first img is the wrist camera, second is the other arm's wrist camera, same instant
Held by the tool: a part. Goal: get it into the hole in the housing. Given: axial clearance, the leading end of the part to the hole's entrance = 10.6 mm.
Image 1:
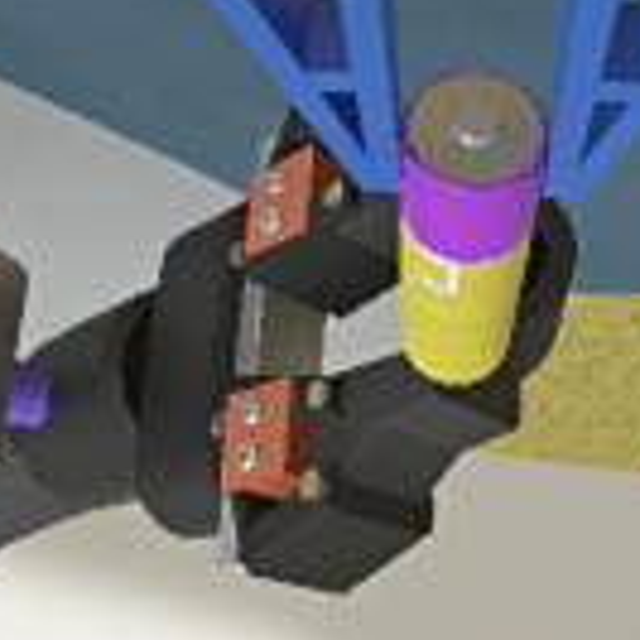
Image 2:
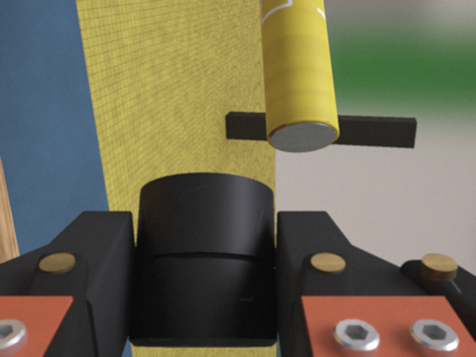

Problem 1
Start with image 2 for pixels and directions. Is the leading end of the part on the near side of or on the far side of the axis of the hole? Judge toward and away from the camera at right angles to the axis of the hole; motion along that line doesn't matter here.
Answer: near side

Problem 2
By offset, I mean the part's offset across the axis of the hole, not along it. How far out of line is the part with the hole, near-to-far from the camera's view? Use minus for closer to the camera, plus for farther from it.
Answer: -3.6 mm

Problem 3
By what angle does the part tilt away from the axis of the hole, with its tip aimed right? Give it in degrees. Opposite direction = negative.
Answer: 1.6

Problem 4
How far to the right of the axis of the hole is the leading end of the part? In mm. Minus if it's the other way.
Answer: 19.2

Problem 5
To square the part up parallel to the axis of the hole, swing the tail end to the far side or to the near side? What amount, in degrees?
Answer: near side, 1.2°
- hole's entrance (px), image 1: (488, 246)
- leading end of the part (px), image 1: (455, 335)
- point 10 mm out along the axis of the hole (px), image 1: (491, 214)
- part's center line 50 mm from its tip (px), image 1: (476, 127)
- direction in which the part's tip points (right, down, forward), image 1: [0.01, 0.26, 0.97]
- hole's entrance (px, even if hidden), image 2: (207, 196)
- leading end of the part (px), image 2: (302, 138)
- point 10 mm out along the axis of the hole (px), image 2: (208, 150)
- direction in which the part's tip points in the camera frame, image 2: [0.03, 0.93, -0.37]
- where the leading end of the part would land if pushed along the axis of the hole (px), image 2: (305, 189)
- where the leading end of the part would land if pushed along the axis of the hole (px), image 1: (454, 363)

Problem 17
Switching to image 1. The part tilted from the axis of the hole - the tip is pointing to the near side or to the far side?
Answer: near side

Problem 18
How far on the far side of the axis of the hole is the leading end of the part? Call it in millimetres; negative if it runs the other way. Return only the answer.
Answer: -19.2

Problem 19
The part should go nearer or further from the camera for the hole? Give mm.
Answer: Further, 19.2 mm.
